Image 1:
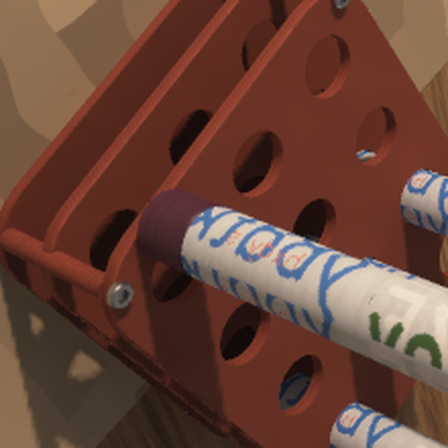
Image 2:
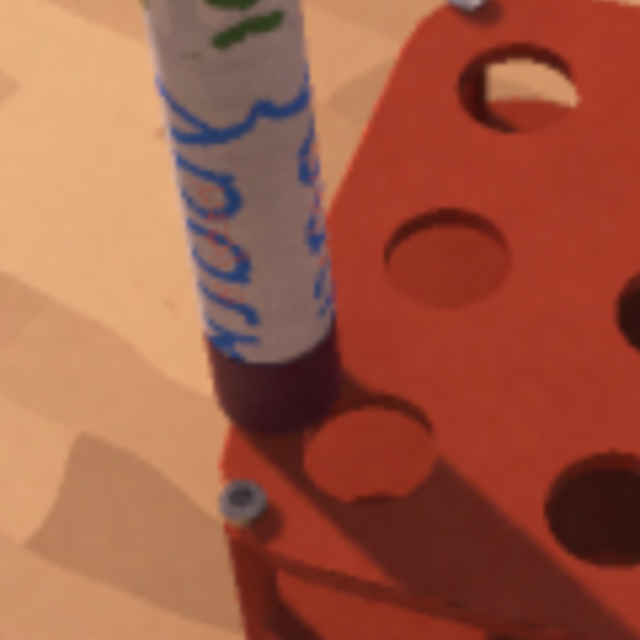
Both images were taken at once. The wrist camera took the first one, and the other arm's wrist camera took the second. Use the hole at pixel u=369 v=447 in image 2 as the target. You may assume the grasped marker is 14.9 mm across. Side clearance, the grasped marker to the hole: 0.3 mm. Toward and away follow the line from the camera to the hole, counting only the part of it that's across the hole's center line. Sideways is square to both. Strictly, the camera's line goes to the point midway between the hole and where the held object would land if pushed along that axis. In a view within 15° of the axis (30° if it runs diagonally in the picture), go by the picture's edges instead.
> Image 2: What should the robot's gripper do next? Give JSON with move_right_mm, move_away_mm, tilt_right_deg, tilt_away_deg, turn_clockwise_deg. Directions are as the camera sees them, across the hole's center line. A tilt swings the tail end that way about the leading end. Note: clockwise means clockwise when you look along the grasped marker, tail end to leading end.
{"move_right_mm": 9.4, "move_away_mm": -9.7, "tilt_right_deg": 0, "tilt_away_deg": 0, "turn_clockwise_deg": 0}
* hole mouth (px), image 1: [181, 271]
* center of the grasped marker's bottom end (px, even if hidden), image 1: [164, 222]
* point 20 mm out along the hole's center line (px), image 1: [245, 301]
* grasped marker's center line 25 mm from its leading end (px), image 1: [247, 257]
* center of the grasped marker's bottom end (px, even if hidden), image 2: [279, 387]
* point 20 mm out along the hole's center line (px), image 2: [359, 340]
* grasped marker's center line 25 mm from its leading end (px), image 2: [258, 248]
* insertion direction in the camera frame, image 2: [0.05, 0.56, 0.83]
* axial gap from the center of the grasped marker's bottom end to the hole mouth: 0.2 mm
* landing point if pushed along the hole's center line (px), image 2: [279, 388]
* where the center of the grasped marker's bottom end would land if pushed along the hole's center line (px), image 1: [163, 222]
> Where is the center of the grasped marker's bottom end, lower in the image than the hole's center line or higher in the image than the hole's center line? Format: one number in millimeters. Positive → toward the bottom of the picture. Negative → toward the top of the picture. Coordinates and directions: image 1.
-7.6
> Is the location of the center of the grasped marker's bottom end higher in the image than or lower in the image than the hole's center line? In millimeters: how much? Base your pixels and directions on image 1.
7.6 mm higher
